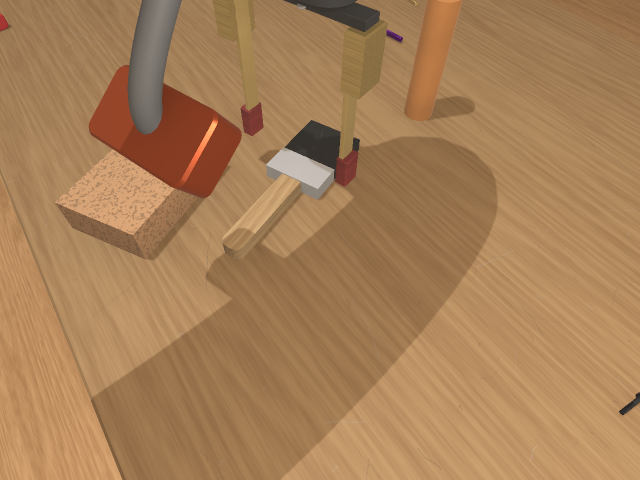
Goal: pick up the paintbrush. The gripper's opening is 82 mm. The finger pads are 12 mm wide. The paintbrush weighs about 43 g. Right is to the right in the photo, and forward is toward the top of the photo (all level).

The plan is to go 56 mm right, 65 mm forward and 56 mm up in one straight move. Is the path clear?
Yes
